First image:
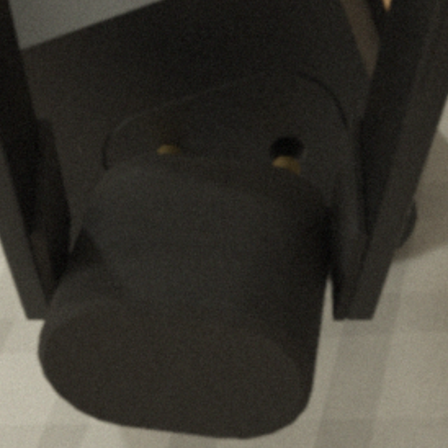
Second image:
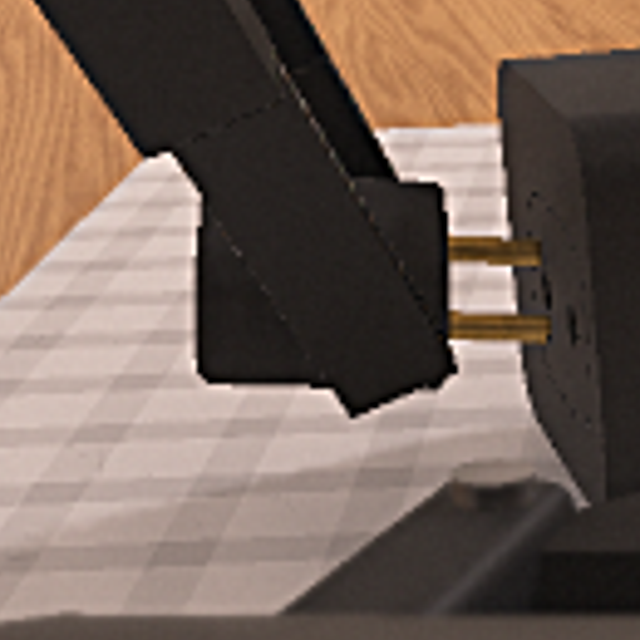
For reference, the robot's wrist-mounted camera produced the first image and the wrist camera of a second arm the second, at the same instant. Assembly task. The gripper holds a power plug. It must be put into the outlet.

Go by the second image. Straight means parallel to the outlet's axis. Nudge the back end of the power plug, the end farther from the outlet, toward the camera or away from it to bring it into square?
Toward the camera

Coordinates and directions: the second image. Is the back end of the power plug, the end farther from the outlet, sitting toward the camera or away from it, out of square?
Away from it

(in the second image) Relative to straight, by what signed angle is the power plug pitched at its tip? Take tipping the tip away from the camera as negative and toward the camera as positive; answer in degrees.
+4°

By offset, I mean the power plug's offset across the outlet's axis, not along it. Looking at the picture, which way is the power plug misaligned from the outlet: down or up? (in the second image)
Up

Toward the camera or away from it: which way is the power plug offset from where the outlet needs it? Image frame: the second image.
Toward

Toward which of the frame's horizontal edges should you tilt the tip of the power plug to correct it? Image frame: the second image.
Toward the top edge

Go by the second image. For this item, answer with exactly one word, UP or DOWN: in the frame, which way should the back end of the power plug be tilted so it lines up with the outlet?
DOWN

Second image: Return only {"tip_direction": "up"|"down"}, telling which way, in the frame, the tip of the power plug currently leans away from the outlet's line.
{"tip_direction": "down"}
